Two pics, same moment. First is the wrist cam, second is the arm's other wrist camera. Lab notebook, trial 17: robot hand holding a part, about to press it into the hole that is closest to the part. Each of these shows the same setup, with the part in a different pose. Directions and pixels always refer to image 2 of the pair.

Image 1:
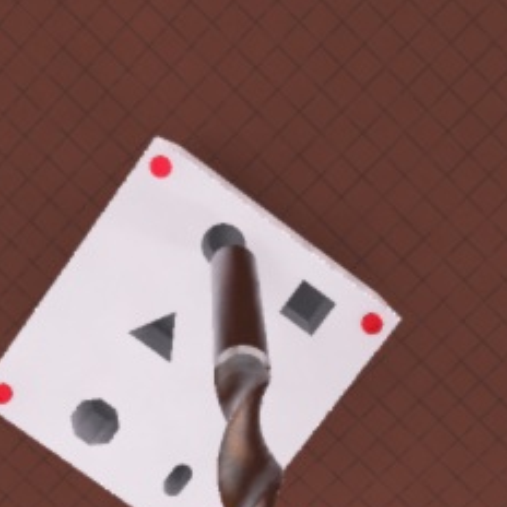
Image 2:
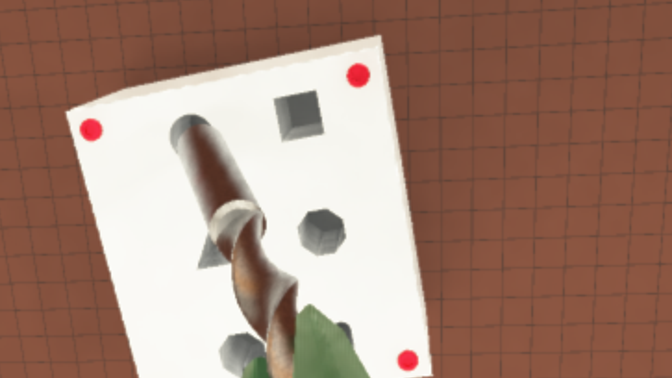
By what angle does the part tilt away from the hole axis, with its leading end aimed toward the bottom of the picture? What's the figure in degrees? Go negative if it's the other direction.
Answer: -11
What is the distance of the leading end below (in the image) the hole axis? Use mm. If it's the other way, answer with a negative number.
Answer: -0.1
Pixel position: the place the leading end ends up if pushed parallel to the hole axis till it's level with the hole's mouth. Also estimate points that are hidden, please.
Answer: [210, 137]
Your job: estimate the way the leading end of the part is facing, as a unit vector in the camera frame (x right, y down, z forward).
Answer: [-0.23, -0.52, 0.82]

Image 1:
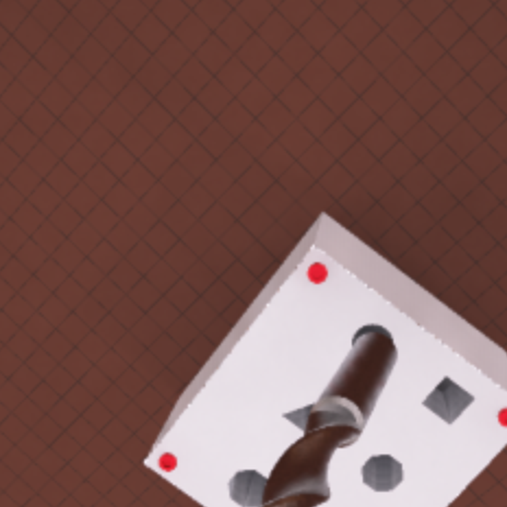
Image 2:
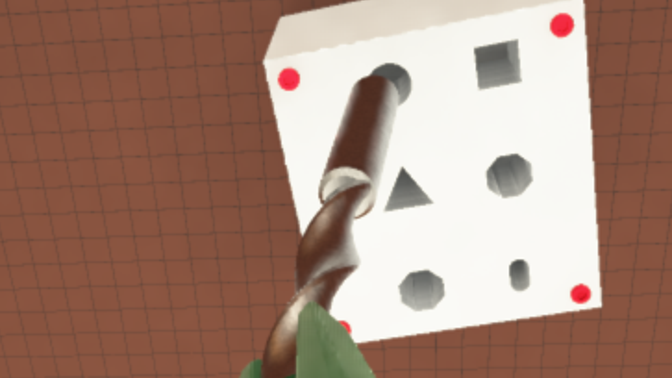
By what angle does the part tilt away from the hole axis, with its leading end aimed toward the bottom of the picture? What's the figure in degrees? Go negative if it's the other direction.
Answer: -8
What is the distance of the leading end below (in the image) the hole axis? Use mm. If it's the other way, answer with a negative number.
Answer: -4.0
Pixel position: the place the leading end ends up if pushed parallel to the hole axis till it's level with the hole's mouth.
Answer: [373, 69]
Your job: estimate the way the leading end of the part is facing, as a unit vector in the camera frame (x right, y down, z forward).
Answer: [0.19, -0.61, 0.77]
